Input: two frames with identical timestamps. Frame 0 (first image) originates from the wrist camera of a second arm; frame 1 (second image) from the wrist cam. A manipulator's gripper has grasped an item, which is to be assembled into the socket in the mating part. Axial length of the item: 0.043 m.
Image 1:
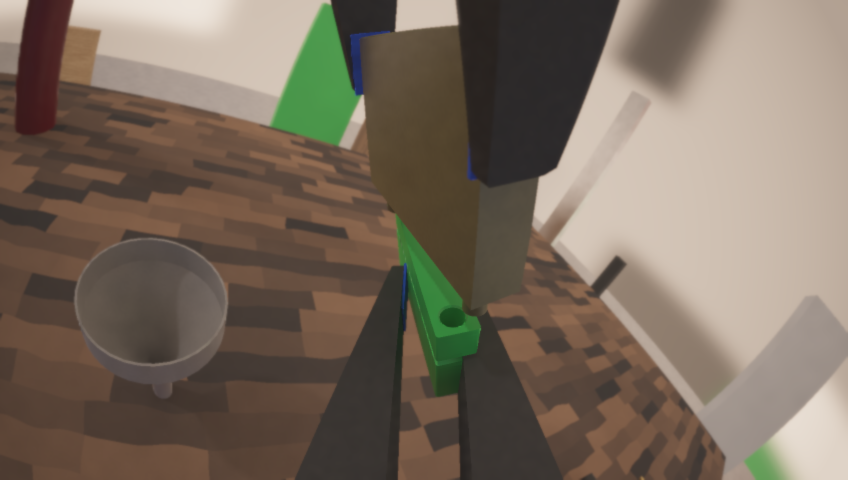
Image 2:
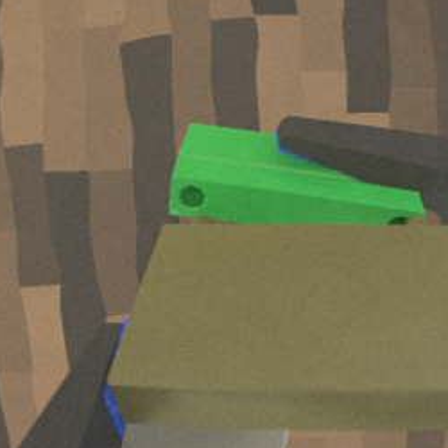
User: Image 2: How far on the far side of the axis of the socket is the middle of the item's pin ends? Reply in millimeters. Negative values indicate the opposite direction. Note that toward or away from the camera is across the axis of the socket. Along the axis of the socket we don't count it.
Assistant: +1

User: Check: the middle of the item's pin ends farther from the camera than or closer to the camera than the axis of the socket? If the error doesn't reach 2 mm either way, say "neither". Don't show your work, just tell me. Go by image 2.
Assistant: neither

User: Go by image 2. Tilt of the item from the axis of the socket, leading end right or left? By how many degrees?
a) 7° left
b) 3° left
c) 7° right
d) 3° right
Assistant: d

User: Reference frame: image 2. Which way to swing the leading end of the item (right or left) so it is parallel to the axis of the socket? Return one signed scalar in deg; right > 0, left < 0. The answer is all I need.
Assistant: -3

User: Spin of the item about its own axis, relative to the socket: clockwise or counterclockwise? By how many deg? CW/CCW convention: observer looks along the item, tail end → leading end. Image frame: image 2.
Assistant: 11° counterclockwise

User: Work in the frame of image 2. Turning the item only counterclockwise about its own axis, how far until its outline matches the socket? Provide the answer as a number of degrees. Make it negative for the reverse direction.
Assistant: -11

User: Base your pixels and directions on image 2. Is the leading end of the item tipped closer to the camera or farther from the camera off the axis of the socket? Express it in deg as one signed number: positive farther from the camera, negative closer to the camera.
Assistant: +1

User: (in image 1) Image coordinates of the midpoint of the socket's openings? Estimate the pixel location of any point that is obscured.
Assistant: (427,250)

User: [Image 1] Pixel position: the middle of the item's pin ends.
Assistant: (427,250)

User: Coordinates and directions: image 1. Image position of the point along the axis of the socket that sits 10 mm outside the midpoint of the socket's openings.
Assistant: (427,211)

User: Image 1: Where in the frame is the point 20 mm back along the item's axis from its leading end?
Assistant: (425,159)

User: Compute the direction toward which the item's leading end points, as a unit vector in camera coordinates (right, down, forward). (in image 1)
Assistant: [0.03, 0.83, 0.55]

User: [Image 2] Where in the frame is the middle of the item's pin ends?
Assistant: (309,223)

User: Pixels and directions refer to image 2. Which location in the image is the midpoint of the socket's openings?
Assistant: (298,212)

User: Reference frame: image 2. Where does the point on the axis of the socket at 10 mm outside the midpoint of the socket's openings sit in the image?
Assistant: (298,245)

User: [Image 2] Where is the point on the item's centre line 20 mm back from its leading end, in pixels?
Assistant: (307,294)

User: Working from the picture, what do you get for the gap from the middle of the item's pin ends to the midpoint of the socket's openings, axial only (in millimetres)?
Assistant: 2

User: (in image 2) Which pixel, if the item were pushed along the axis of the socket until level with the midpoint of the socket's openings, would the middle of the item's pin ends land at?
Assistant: (309,217)

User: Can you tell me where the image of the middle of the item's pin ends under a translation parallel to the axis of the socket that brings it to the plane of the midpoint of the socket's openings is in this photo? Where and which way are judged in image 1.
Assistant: (427,257)

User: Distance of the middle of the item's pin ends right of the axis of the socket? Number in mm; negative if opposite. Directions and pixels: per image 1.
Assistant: 0

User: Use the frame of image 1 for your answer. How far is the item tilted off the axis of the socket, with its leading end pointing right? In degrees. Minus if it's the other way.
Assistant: 0
